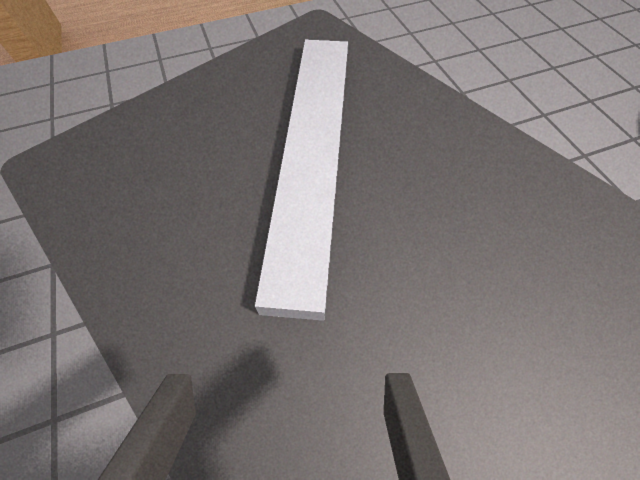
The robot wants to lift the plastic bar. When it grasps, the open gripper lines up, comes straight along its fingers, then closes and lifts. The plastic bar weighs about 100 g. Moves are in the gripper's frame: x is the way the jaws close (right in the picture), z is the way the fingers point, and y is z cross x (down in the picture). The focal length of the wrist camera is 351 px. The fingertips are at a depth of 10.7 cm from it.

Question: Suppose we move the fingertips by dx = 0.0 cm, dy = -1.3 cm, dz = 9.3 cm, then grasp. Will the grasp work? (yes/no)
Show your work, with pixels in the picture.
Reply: Open fingertips: (251, 255) and (354, 254)
Their height above the table: 1.2 cm
Way in: clear.
The fingers overlap it by 1.1 cm from their tips.
Width at the pads: 3.5 cm
Once gripped, the pads press on it about 5° from head-on.
Weight: about 100 g
Center of mass: (312, 150)
The pads can hold that.
Answer: yes
